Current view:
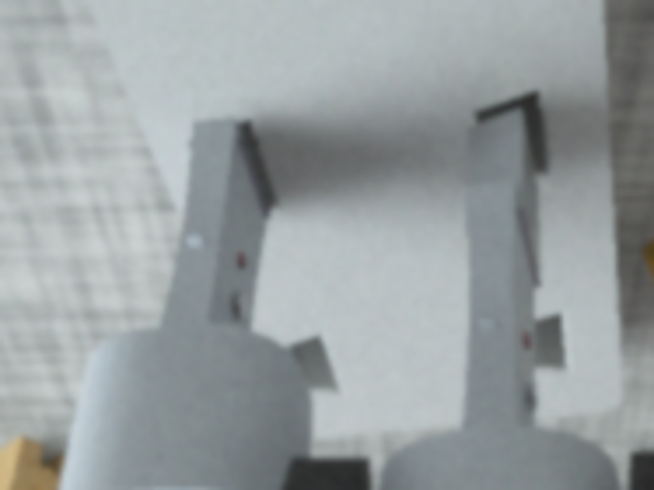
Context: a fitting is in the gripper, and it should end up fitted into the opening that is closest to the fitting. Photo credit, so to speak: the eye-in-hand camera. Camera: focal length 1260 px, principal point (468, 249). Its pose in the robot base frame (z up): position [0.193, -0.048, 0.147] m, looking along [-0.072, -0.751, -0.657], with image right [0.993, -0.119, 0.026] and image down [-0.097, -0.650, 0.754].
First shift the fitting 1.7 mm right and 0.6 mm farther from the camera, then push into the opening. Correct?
Not yet. Swing the fitting's tail end 2 degrees right, pivoting on its tip. Twist it 4 degrees clockwise, as seen from its tail end. Then make that move, and slide it straight in.
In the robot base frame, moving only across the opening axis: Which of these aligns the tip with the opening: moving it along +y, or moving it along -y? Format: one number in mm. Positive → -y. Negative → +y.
+0.7
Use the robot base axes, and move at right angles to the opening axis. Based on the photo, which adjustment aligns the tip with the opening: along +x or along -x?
+x
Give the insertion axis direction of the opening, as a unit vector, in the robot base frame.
[0.00, 0.00, -1.00]
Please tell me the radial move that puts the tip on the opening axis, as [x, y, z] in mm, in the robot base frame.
[1.6, -0.7, 0.0]
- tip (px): (502, 150)
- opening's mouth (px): (513, 139)
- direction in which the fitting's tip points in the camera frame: [0.02, -0.76, 0.65]
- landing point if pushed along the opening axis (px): (501, 137)
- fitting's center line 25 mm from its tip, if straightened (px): (511, 287)
